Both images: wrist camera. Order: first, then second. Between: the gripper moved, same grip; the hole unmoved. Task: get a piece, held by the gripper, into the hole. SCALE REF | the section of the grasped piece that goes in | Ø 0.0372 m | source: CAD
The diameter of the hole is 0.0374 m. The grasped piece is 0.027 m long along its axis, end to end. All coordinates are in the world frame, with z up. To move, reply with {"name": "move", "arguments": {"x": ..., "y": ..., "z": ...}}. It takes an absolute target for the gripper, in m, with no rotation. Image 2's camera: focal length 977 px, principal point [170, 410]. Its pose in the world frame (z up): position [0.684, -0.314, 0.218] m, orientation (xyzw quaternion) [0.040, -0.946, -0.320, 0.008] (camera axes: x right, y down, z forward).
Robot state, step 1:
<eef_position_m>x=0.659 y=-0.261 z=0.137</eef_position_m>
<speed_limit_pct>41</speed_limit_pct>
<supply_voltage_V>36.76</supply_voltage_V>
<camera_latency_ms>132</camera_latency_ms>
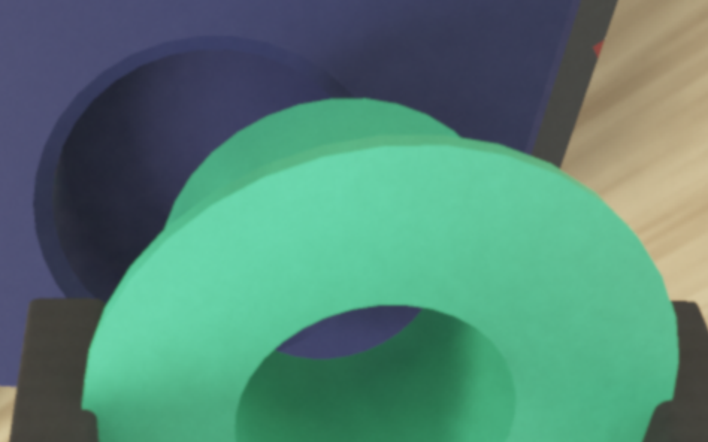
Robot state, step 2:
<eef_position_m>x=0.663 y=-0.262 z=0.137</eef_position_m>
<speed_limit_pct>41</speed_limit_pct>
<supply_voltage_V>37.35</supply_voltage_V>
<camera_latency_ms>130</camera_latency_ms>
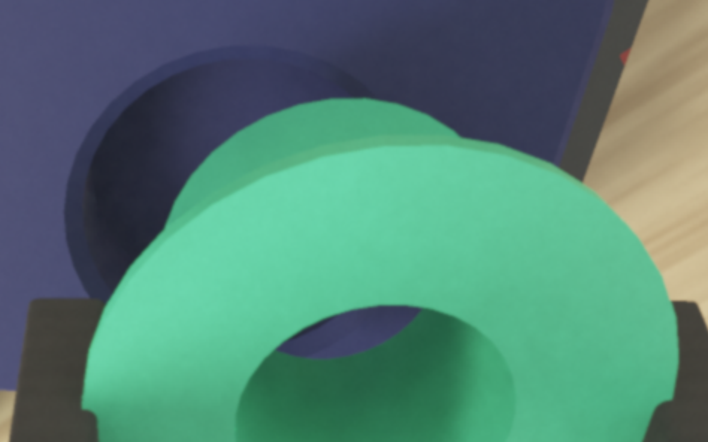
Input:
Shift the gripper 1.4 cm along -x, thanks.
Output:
{"name": "move", "arguments": {"x": 0.649, "y": -0.262, "z": 0.137}}
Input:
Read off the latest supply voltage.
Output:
37.35 V
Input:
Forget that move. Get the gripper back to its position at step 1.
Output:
{"name": "move", "arguments": {"x": 0.659, "y": -0.261, "z": 0.137}}
